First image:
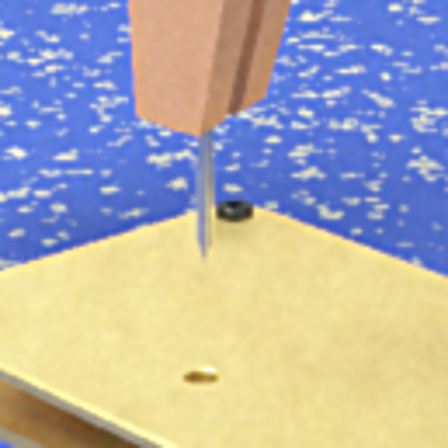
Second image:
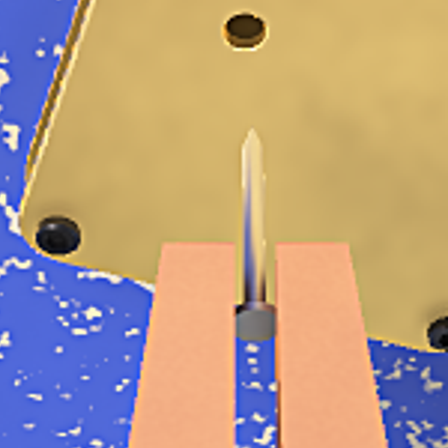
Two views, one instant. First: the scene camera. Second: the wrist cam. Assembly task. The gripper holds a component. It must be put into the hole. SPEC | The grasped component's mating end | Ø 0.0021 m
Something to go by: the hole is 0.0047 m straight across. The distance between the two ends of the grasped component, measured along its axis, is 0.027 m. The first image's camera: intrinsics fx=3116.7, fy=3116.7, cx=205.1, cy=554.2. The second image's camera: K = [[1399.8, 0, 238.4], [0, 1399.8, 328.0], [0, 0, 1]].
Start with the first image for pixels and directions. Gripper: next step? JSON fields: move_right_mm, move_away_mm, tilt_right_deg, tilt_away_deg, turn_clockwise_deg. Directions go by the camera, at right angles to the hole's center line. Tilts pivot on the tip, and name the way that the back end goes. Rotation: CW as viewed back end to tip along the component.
{"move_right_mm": -0.7, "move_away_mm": -0.4, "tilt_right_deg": -2, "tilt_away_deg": 1, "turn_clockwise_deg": 0}
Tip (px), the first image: (204, 263)
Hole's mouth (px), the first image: (201, 376)
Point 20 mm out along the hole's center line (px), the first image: (198, 232)
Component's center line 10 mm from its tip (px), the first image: (205, 189)
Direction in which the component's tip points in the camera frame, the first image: [-0.01, 0.89, 0.45]
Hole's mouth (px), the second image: (245, 32)
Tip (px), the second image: (252, 128)
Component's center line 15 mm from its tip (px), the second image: (253, 233)
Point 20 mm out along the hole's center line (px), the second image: (245, 152)
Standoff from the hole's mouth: 15.6 mm
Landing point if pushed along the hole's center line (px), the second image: (251, 35)
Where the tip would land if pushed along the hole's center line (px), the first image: (207, 375)
